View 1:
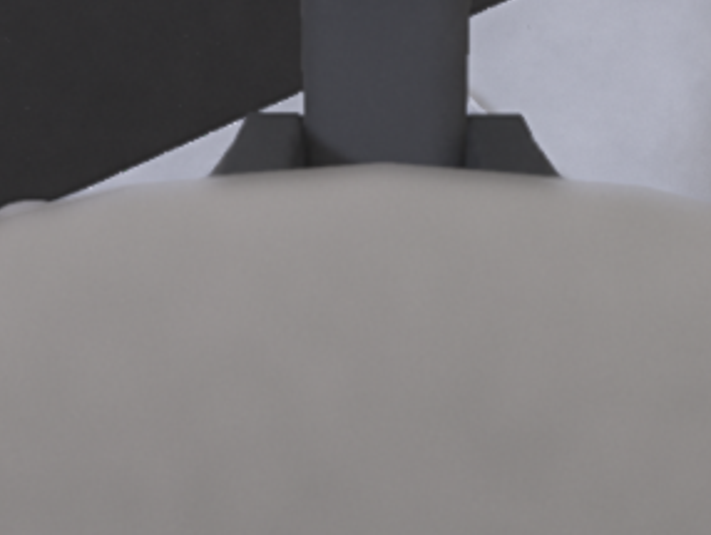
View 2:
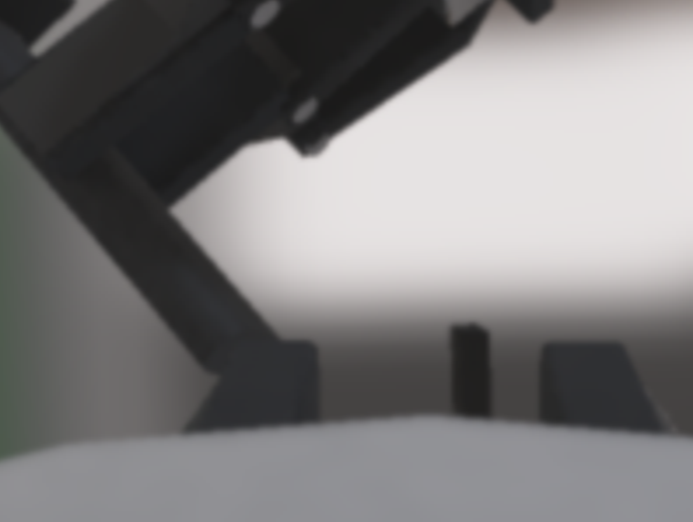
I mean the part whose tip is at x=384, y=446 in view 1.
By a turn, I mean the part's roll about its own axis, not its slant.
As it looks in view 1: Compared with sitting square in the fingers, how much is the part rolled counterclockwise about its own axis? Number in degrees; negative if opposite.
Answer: -11
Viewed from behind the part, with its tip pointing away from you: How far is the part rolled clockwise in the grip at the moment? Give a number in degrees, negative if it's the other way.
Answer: 11
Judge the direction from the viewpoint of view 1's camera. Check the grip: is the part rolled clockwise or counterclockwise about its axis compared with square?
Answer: Clockwise
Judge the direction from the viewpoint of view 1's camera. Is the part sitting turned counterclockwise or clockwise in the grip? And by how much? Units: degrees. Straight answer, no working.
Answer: Clockwise, 11 degrees
